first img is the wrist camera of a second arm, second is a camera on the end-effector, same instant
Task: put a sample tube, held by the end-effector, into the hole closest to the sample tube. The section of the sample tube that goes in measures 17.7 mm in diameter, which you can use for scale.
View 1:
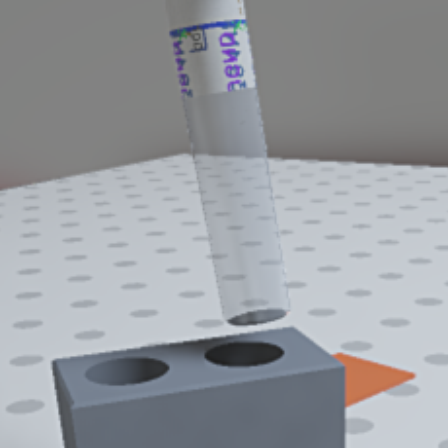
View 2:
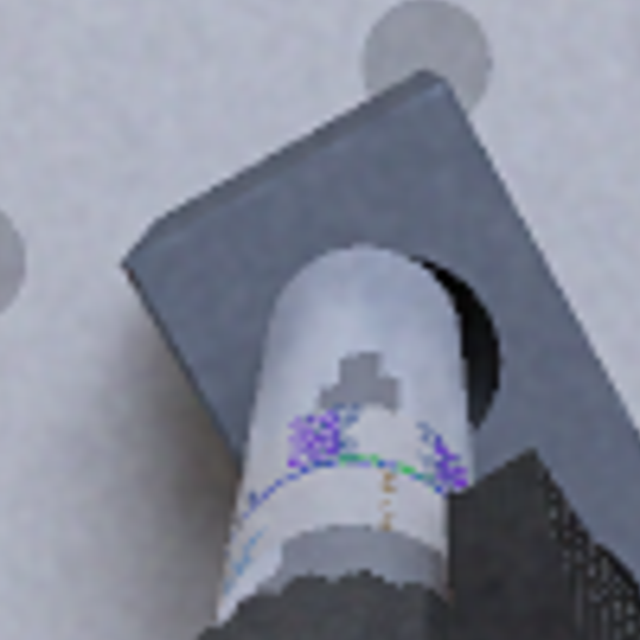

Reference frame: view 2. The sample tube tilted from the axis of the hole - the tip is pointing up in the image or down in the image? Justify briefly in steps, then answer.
Tip at [364, 338]
50 mm back along its center line: [357, 504]
If it were straight, that would be at [376, 419]
The difference has a component of 85.5 px down in the image
At about 13.33 px/mm, that's 85.5 / 13.33 = 6.4 mm
Its tail end leans asin(6.4 / 50) = 7° that way, so its tip points up in the image
Final answer: Up

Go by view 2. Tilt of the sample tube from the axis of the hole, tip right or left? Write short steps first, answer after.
Tip at [364, 338]
50 mm back along its center line: [357, 504]
If it were straight, that would be at [376, 419]
The difference has a component of 18.3 px left
At about 13.51 px/mm, that's 18.3 / 13.51 = 1.4 mm
Its tail end leans asin(1.4 / 50) = 2° that way, so its tip points right
Final answer: Right

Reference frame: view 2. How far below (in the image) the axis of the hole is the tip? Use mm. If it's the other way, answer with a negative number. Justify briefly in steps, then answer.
Tip at [364, 338], hole at [393, 363]
Gap along the axis ≈ 9.0 mm
Pushed straight in, it lands at [362, 327]
Its miss has a component of 36.0 px up in the image
Scale that way ≈ 10.35 px/mm
Offset = 36.0 / 10.35 = 3.5 mm
Final answer: -3.5
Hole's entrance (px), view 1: [244, 353]
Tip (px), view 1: [257, 317]
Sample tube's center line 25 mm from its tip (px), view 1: [240, 219]
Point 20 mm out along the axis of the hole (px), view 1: [240, 277]
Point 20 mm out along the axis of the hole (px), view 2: [399, 392]
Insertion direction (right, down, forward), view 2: [-0.03, -0.19, 0.98]
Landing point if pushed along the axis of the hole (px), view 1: [259, 350]

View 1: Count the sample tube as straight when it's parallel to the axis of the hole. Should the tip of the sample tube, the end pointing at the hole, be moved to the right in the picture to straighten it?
No

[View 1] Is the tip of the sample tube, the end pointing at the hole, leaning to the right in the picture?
Yes
